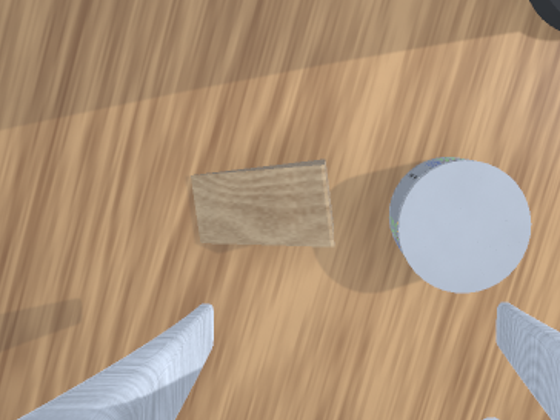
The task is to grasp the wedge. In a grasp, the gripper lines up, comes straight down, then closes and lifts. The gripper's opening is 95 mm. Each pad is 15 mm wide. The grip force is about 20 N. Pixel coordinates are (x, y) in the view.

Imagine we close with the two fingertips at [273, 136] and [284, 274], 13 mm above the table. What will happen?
It's held firmly, and lifts cleanly.
